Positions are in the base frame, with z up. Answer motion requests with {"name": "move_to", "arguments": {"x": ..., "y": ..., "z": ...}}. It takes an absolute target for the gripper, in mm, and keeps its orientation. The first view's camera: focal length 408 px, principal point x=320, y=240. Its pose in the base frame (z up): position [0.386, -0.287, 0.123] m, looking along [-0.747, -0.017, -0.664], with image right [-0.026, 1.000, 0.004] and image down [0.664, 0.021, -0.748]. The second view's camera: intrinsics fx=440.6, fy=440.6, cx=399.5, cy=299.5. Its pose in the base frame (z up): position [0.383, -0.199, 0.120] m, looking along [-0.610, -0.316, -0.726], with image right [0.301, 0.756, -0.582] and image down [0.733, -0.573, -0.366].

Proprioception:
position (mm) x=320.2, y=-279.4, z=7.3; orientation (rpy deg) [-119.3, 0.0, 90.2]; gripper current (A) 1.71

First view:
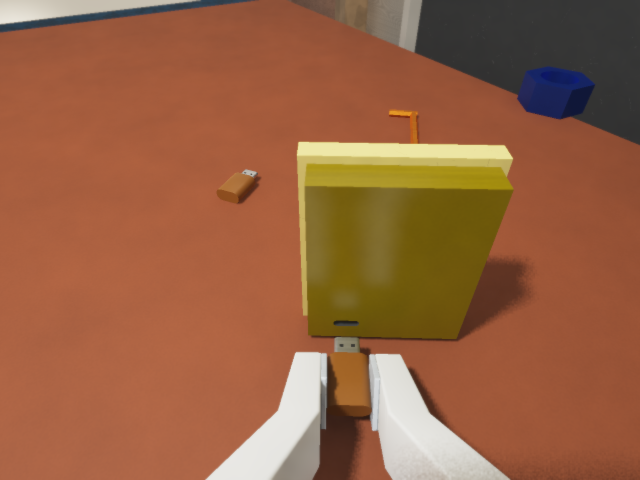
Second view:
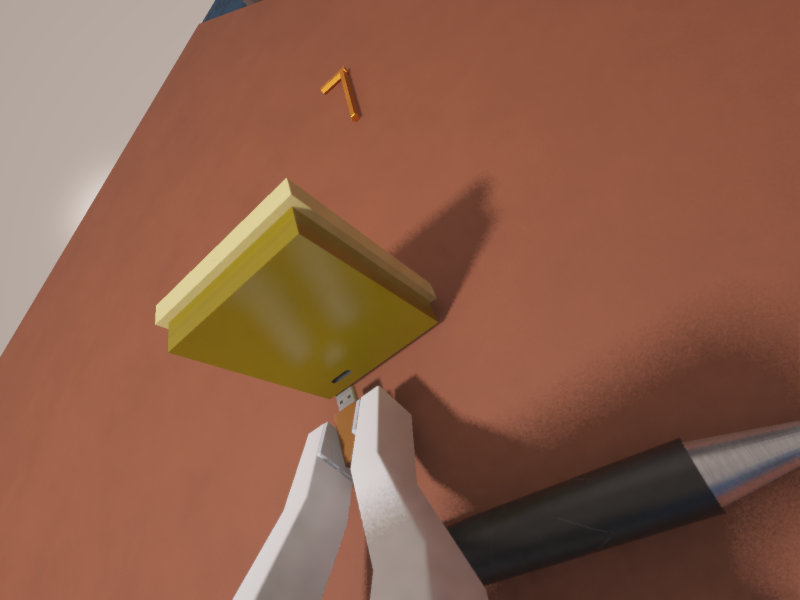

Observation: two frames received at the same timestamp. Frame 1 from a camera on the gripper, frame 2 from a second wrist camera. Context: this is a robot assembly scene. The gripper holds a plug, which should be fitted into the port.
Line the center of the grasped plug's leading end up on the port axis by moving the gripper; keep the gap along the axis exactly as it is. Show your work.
Now at x=320.2, y=-279.4, z=7.3
Move by x=0.0, y=-0.1, z=0.0
x: 320.2 + 0.0 = 320.2
y: -279.4 - 0.1 = -279.5
z: 7.3 + 0.0 = 7.3
Answer: {"name": "move_to", "arguments": {"x": 320.2, "y": -279.5, "z": 7.3}}
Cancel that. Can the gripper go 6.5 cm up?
{"name": "move_to", "arguments": {"x": 320.2, "y": -279.4, "z": 72.3}}
